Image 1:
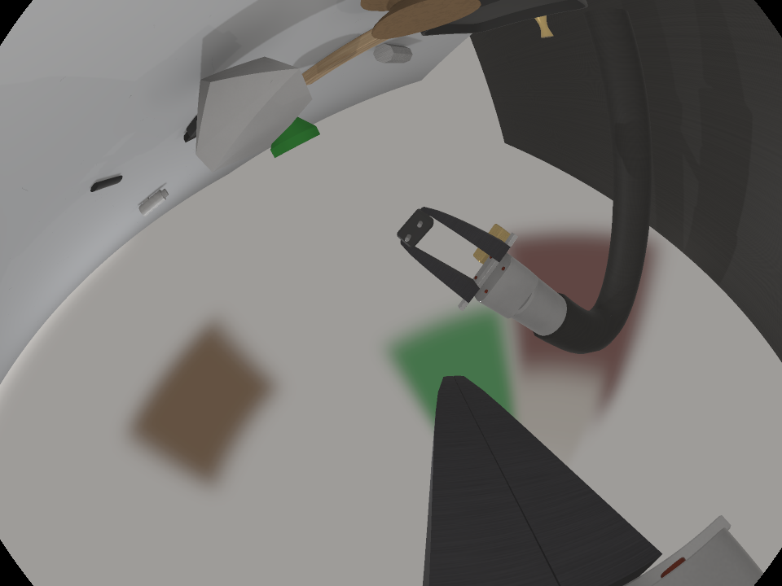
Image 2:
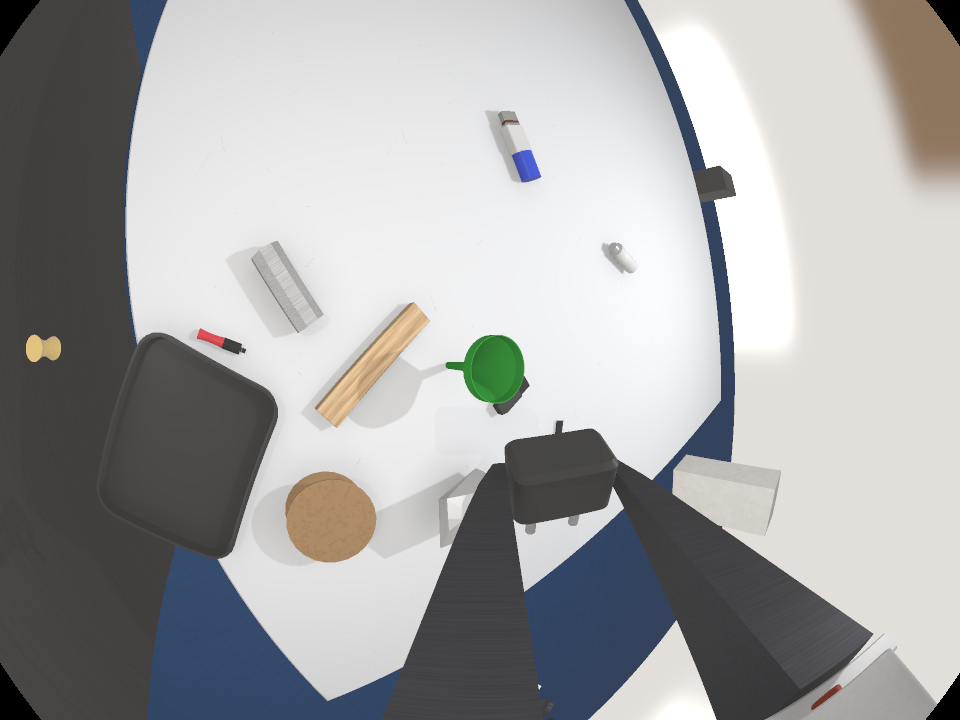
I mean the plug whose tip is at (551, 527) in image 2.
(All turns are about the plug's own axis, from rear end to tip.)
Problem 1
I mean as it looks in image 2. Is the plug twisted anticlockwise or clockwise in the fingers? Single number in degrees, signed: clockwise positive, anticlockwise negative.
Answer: -8
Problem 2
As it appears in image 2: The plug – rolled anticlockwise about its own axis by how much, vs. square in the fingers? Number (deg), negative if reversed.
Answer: 8
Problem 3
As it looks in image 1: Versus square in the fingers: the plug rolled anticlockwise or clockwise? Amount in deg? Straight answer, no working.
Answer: Clockwise, 8°
